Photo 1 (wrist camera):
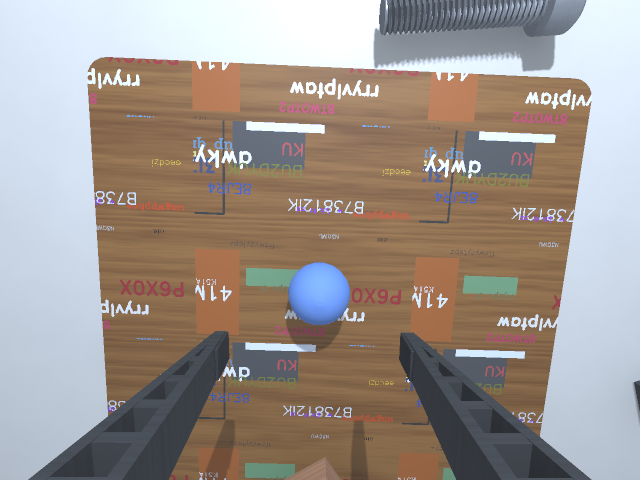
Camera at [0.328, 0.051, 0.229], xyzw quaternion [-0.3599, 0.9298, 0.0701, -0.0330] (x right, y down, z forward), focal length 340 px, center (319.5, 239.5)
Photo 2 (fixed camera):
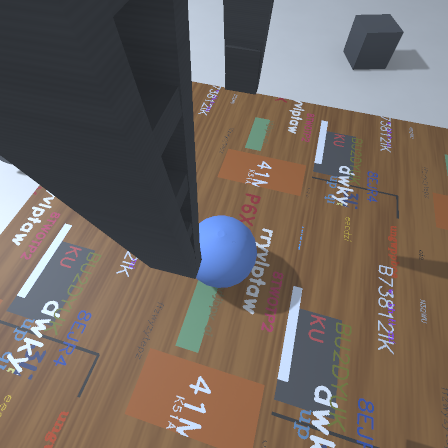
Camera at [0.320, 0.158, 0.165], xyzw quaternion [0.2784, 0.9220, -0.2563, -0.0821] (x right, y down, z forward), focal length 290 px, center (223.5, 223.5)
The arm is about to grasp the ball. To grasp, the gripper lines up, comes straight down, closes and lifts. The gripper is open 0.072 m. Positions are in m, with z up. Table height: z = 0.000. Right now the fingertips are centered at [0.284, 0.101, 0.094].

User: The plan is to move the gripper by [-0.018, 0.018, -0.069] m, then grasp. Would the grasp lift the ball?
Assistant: No

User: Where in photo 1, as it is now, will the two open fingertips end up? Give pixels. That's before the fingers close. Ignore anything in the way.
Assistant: [261, 333] and [374, 333]
